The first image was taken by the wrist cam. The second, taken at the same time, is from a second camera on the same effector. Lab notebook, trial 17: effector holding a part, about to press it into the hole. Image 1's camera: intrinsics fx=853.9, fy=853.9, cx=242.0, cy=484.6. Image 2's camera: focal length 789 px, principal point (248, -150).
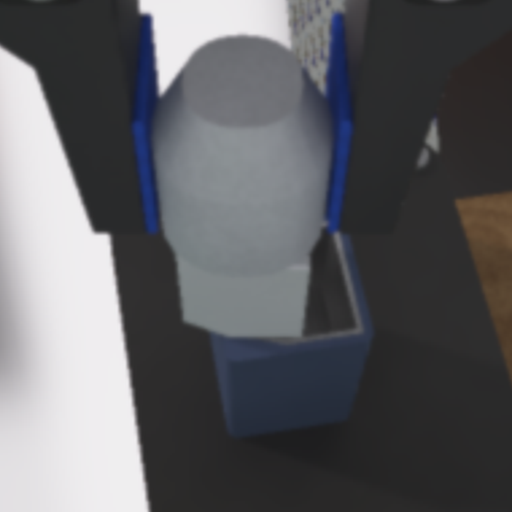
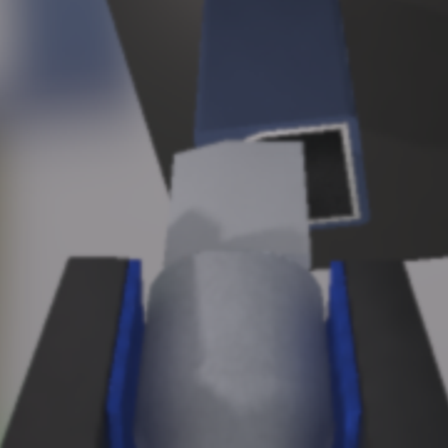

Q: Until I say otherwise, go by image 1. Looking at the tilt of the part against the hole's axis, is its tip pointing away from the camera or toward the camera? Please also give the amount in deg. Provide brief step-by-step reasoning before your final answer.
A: If it were straight, the part would be seen about 33° from end-on
It's seen about 35° from end-on
Its tail end leans 35 - 33 = 2° away from the camera, so its tip points toward the camera
Answer: toward, 2 deg
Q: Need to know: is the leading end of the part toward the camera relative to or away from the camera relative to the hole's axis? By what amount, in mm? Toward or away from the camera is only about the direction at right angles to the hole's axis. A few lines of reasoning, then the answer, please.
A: Image 1: tip at (242, 286), hole at (286, 284)
Image 2: tip at (237, 185), hole at (285, 180)
Let g be the gap along the axis, d the offset away from image 1's camera, and s the offset to the right in image 1
s ≈ -5.7 mm
In image 1 it looks -0.7 mm out along the axis: 0.55 g + 0.84 d + 0.04 s = -0.7
In image 2 it looks 0.4 mm out along the axis: 0.79 g - 0.6 d + 0.08 s = 0.4
Solving: g = 0.4 mm, d = -0.8 mm
Answer: toward, 0.8 mm
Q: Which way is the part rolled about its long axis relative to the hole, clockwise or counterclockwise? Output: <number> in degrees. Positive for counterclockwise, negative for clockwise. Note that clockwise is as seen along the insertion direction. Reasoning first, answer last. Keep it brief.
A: Across its tip, its midline runs from (185, 286) to (299, 286)
Matched to the hole, that would run from (185, 294) to (298, 277)
So it's rolled about 10° clockwise
Answer: -10
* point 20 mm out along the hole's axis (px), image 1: (296, 179)
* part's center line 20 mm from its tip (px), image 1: (242, 176)
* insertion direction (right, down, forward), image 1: [0.00, 0.34, 0.94]
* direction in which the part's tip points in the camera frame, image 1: [0.00, 0.37, 0.93]
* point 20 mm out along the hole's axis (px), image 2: (293, 355)
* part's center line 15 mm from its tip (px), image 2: (235, 307)
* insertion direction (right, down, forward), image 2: [0.00, -0.50, 0.87]
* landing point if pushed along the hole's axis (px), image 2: (237, 182)
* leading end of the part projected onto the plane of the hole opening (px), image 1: (242, 287)
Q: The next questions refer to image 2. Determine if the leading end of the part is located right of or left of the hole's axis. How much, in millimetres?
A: left, 5.7 mm
